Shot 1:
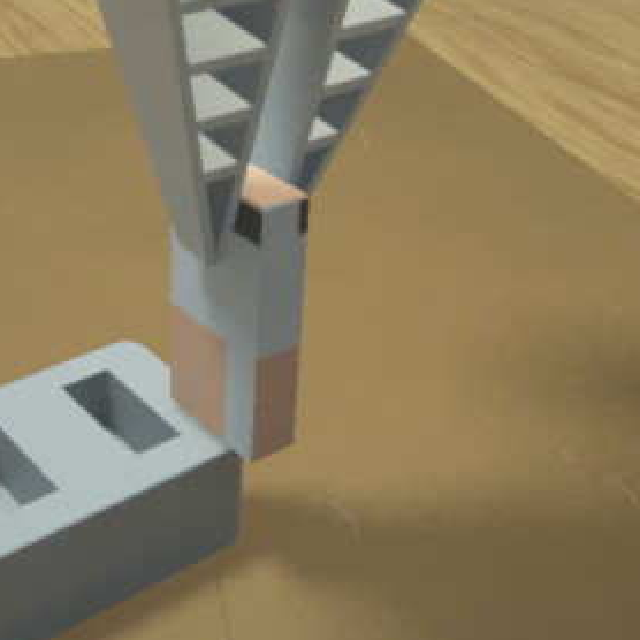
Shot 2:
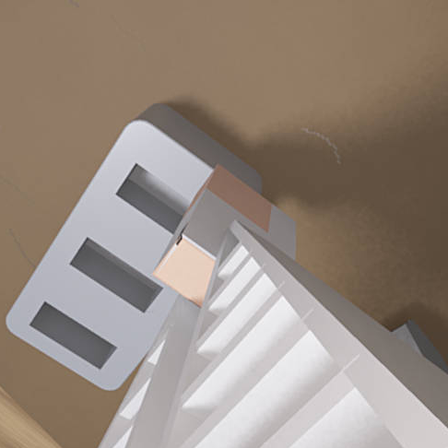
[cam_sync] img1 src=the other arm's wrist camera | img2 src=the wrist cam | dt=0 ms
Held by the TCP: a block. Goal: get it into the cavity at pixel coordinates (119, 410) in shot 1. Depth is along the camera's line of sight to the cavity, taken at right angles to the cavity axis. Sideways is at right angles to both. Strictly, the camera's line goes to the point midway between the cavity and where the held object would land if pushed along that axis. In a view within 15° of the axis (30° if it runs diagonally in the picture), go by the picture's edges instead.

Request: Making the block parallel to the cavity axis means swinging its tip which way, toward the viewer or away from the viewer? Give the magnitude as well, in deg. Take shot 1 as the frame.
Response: Away, 2°

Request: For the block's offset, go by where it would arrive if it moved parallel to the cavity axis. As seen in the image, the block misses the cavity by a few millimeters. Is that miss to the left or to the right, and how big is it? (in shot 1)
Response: To the right, 19.5 mm

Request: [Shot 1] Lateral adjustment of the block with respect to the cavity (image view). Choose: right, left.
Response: Left

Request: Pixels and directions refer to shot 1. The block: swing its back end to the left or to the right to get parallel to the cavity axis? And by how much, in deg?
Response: 0°

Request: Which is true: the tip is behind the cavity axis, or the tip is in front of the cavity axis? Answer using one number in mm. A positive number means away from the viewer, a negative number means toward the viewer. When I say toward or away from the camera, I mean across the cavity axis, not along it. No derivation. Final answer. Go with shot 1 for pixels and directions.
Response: -5.2

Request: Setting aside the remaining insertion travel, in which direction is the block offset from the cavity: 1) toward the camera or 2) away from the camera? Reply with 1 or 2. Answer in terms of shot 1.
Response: 1

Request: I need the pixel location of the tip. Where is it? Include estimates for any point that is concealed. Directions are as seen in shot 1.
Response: (230, 422)

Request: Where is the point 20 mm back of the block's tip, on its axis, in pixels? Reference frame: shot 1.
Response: (233, 324)

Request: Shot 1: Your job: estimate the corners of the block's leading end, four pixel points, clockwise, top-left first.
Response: (173, 400), (211, 385), (289, 445), (251, 463)

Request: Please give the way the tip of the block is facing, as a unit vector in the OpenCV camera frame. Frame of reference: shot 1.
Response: [-0.03, 0.90, 0.44]

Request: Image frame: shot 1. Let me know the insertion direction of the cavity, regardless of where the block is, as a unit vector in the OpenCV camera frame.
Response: [-0.04, 0.89, 0.46]

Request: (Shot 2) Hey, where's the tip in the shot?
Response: (246, 207)

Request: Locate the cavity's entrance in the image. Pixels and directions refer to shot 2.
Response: (165, 207)

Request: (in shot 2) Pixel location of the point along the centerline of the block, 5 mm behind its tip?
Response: (244, 213)

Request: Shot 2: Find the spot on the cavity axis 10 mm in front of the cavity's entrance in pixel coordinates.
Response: (157, 221)

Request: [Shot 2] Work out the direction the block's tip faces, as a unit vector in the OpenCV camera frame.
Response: [0.12, -0.42, 0.90]

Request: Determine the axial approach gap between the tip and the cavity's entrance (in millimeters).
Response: 1.5 mm

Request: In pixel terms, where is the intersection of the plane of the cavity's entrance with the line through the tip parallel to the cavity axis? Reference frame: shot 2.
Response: (246, 205)

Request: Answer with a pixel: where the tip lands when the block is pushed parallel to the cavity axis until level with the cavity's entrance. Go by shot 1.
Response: (229, 429)
